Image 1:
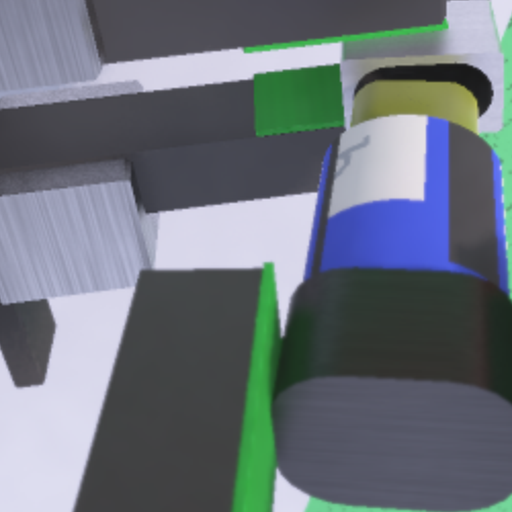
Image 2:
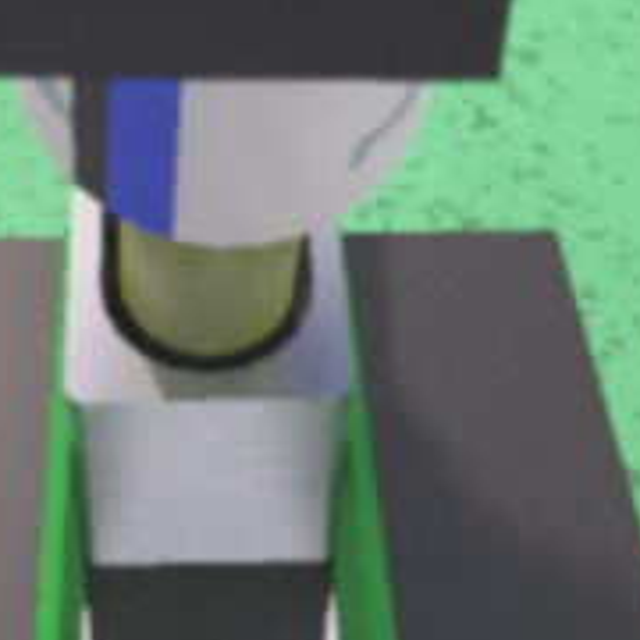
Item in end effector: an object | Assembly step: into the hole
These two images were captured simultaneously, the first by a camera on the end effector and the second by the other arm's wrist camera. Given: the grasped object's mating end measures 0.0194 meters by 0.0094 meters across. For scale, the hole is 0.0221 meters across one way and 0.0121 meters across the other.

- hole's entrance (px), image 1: (423, 96)
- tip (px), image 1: (415, 103)
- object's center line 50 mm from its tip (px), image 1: (400, 379)
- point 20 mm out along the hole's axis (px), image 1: (430, 179)
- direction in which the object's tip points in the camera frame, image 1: [0.09, -0.56, 0.82]
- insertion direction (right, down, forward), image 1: [0.01, -0.52, 0.85]
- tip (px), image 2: (207, 207)
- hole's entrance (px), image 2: (203, 207)
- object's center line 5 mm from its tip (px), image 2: (211, 155)
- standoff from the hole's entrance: 1.7 mm
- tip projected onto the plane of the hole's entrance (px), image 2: (207, 225)
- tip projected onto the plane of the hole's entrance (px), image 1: (414, 97)
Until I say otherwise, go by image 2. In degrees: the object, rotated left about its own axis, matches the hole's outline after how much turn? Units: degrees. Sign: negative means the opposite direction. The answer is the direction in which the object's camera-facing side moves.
-1.9
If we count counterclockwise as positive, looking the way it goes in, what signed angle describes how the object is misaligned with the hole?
-1.9°
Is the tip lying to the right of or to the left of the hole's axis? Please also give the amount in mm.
right, 0.2 mm
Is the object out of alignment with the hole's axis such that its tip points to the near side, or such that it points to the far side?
far side
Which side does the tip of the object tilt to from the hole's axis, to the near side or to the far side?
far side
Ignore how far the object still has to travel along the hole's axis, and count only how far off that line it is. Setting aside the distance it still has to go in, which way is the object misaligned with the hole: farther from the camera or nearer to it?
Nearer
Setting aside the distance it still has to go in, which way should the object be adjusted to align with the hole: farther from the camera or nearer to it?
Farther
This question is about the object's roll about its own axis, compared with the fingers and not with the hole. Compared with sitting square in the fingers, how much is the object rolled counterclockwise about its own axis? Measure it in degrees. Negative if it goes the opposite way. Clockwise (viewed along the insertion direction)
0.1
